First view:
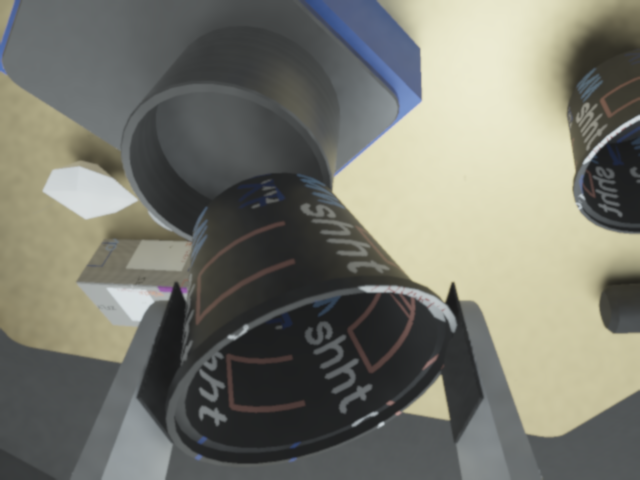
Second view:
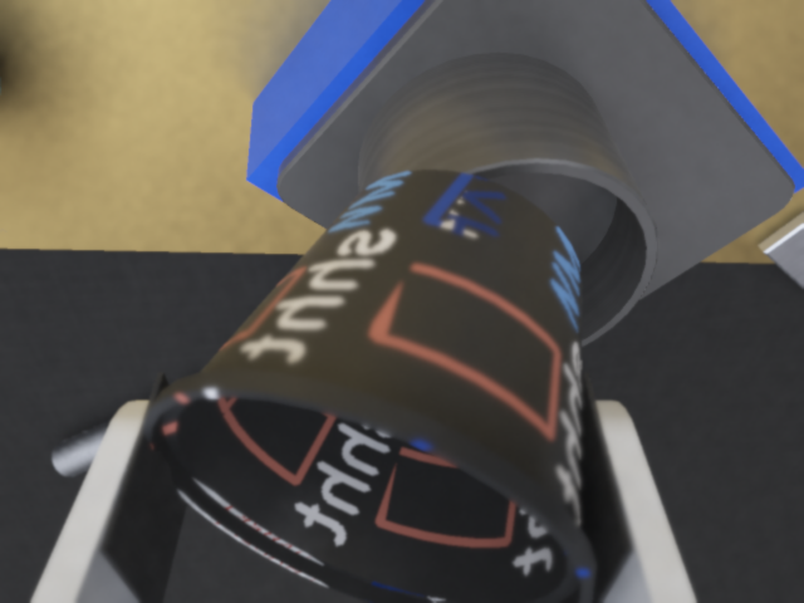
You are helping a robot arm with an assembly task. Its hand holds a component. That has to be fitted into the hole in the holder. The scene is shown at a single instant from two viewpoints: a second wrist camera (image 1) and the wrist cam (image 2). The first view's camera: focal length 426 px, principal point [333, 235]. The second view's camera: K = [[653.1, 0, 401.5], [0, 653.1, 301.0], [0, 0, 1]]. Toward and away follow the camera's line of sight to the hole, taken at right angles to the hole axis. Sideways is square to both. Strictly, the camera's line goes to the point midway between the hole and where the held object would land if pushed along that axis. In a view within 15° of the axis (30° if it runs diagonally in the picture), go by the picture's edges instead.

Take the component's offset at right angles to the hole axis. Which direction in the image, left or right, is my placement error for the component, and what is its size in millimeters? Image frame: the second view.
Left, 7 mm

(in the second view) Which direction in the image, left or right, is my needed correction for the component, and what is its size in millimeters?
Right, 7 mm

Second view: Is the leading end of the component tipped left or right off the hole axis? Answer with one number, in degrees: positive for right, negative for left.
+22

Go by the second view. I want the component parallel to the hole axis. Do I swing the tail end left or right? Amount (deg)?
right, 22°

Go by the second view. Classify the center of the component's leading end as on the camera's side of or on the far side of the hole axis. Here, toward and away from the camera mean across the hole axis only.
camera's side

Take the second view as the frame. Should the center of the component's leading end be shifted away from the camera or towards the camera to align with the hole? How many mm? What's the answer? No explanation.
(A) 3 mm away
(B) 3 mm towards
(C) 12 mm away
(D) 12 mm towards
C

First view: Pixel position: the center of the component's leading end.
[272, 238]

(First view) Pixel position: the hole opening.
[228, 183]

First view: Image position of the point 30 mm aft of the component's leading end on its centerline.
[311, 351]

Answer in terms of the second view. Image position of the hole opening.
[509, 283]

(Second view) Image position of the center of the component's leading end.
[455, 272]

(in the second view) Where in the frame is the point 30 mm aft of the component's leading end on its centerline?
[379, 465]

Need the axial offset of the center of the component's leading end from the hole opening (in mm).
7 mm

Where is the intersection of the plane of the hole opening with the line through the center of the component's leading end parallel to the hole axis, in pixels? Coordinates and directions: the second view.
[449, 240]

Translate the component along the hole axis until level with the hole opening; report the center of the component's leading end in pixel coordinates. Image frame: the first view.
[277, 218]

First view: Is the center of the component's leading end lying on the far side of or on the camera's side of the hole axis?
far side

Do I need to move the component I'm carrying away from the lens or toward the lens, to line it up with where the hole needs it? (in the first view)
I need to move it toward the lens.
